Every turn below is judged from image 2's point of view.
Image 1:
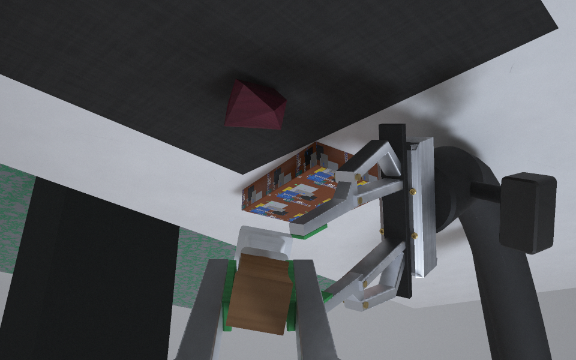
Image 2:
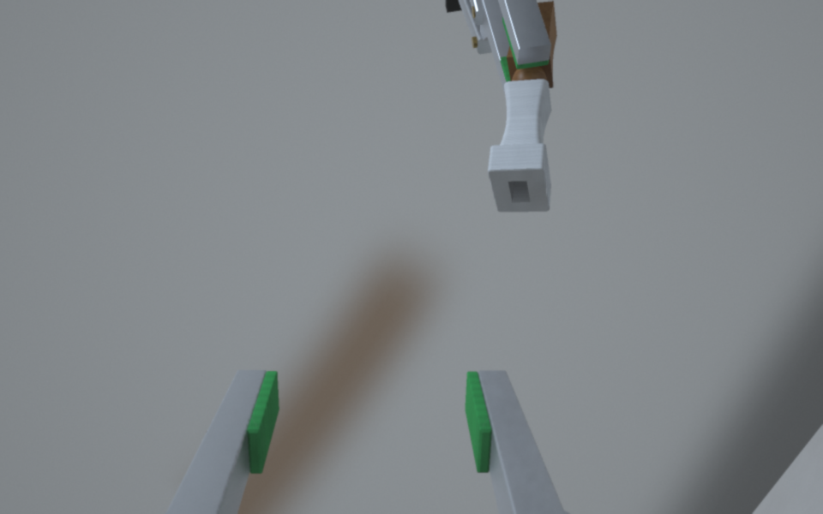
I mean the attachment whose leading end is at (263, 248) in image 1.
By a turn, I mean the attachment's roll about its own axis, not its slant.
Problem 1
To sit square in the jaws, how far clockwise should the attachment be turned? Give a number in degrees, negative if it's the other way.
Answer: +10

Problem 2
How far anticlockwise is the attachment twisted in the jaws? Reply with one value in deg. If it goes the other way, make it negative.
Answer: +10
